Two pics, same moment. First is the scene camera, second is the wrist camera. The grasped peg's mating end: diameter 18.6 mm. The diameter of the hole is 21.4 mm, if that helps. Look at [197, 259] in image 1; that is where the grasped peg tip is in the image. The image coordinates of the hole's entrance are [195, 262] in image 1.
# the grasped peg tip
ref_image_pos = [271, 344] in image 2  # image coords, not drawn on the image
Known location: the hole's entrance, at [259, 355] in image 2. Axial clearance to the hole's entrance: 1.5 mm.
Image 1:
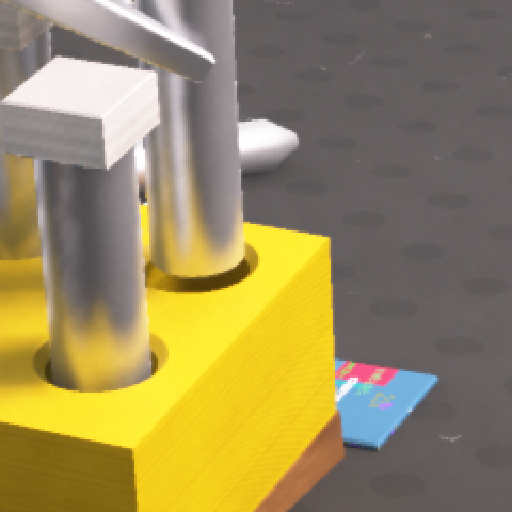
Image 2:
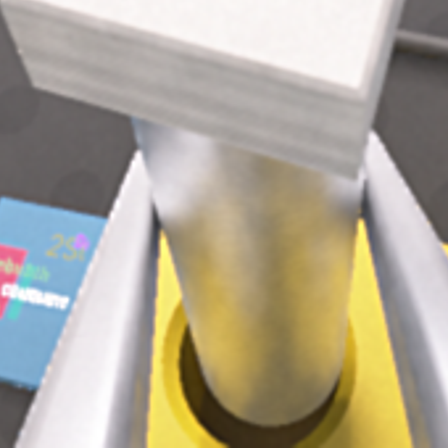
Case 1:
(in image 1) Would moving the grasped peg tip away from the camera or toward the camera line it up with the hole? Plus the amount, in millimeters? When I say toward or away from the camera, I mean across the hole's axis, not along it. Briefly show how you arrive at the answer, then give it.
Image 1: tip at [197, 259], hole at [195, 262]
Image 2: tip at [271, 344], hole at [259, 355]
Let g be the gap along the axis, d the offset away from image 1's camera, and s the offset to the right in image 1
s ≈ 0.5 mm
In image 1 it looks 0.5 mm out along the axis: 0.88 g + 0.47 d = 0.5
In image 2 it looks 1.7 mm across the axis (right is positive): -1.0 d - 0.06 s = 1.7
Solving: g = 1.5 mm, d = -1.7 mm
=> 1.7 mm away

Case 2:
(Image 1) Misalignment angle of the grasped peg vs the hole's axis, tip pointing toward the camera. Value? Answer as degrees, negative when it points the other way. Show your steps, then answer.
If it were straight, the grasped peg would be seen about 62° from end-on
It's seen about 62° from end-on
Its rear end leans 62 - 62 = 0°
=> 0

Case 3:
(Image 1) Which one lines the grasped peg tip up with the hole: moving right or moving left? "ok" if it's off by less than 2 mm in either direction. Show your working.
Tip at [197, 259], hole at [195, 262]
Gap along the axis ≈ 1.5 mm
Pushed straight in, it lands at [198, 266]
Its miss has a component of 2.6 px right
Scale that way ≈ 5.06 px/mm
Offset = 2.6 / 5.06 = 0.5 mm
=> ok
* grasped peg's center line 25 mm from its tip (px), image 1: [191, 146]
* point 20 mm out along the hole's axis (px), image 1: [189, 172]
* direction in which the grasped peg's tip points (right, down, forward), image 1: [0.01, 0.90, 0.44]
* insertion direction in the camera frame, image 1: [0.02, 0.90, 0.44]
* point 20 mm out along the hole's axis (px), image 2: [254, 308]
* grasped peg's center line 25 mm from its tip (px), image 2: [266, 281]
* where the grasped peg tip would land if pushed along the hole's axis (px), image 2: [271, 347]
